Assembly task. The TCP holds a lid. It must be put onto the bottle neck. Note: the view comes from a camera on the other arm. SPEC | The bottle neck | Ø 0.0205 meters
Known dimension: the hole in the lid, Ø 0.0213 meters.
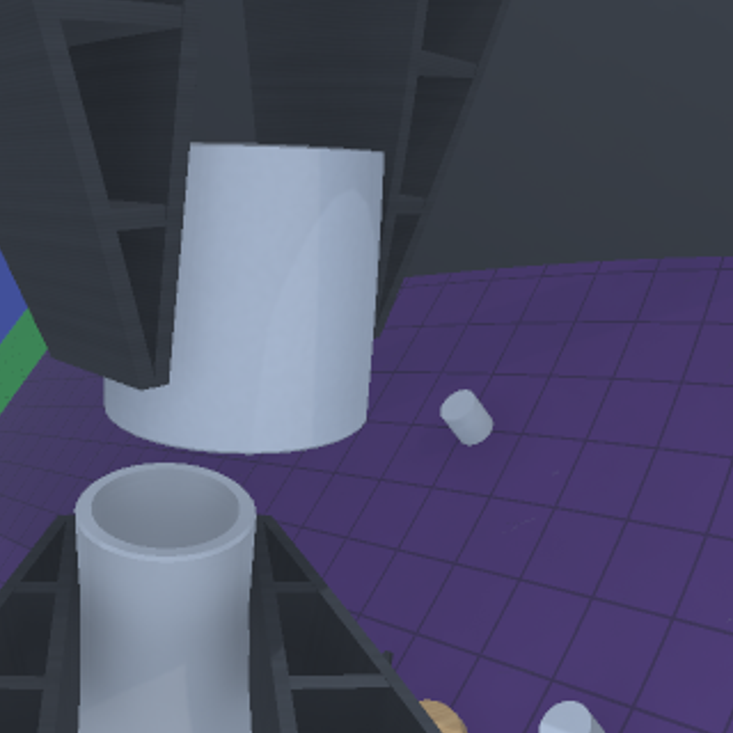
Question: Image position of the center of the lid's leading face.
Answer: [235, 406]

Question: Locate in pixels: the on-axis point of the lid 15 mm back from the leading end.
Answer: [239, 247]

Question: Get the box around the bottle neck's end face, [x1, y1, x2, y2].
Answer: [78, 463, 252, 555]

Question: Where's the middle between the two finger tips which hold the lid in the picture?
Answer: [226, 344]

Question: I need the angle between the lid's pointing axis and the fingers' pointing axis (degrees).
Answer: 0

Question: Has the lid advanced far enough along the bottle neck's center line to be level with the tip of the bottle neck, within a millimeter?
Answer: No

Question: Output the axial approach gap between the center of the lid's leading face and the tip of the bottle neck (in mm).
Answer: 16.6

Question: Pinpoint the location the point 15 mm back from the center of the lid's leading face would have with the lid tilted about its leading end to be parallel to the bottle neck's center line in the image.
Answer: [242, 251]

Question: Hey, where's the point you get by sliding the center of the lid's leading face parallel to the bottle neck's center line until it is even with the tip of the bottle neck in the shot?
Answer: [227, 551]

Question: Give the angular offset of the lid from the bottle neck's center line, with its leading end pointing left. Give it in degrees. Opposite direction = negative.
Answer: -1

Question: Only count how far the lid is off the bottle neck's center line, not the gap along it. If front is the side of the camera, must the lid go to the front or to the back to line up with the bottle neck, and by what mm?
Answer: To the back, 8.6 mm.

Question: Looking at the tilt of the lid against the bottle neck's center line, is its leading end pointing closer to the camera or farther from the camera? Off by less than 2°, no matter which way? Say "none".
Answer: Closer

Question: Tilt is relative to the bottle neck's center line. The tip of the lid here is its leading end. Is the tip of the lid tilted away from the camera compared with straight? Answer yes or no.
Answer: no
